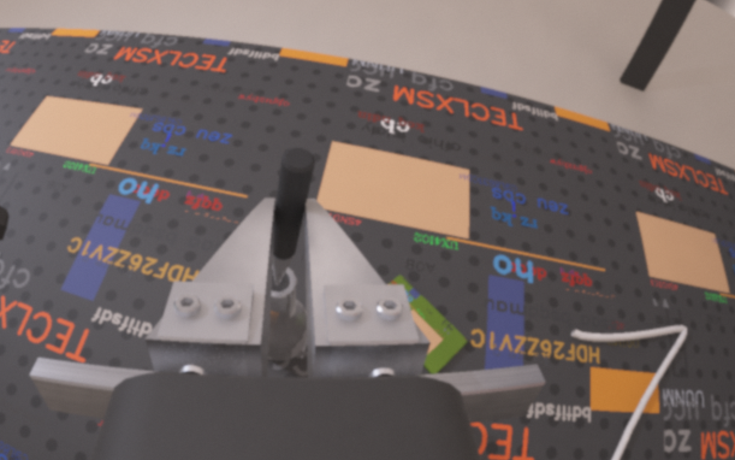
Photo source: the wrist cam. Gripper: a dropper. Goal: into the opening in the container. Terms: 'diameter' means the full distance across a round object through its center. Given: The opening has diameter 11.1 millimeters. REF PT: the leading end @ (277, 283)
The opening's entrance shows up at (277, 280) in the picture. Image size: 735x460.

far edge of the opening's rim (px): (277, 269)
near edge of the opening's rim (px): (278, 291)
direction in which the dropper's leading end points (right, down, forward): [-0.11, 0.58, 0.81]
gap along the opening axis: 5 mm
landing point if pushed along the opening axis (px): (277, 288)

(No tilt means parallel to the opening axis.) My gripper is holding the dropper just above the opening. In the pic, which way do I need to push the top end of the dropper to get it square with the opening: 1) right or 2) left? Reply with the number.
2

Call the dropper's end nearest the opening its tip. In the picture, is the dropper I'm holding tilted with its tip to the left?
Yes

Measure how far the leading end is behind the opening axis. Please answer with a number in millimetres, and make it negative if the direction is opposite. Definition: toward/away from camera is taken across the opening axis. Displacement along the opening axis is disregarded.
-4

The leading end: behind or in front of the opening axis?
in front
